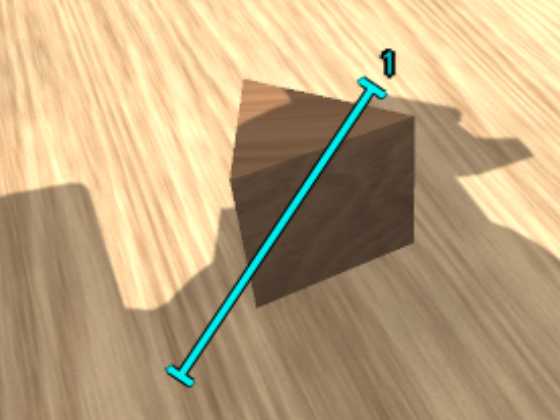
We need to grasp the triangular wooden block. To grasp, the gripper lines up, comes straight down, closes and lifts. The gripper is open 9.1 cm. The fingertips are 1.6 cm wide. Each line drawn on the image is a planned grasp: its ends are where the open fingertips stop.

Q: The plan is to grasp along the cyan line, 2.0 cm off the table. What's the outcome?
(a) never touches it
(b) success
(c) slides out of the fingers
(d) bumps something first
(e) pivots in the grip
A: b
